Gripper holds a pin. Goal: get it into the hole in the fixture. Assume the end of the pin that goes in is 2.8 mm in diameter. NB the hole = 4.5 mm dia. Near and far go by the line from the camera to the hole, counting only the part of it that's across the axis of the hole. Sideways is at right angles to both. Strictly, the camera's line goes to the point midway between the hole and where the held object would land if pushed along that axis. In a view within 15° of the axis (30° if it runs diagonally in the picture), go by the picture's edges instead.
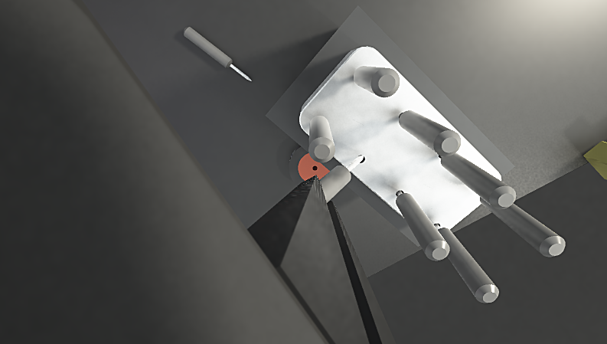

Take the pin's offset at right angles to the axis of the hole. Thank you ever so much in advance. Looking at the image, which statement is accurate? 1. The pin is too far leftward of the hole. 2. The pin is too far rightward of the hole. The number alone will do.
2

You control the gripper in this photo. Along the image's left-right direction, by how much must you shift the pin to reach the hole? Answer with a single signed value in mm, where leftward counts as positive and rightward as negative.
+2.0 mm

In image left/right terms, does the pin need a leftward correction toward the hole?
Yes

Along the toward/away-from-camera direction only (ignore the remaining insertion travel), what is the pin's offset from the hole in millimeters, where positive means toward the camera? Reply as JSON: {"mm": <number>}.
{"mm": 1.8}

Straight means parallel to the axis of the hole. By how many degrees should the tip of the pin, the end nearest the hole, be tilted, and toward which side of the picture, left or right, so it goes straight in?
31° to the left

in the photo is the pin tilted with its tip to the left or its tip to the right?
right

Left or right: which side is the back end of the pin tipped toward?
Left
